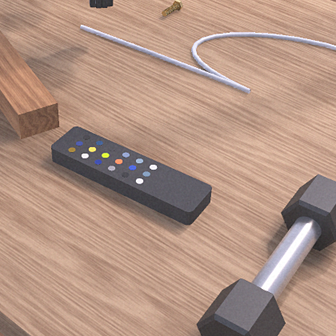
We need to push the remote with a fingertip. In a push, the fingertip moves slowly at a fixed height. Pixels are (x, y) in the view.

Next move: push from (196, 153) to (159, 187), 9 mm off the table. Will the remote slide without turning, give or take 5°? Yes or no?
No
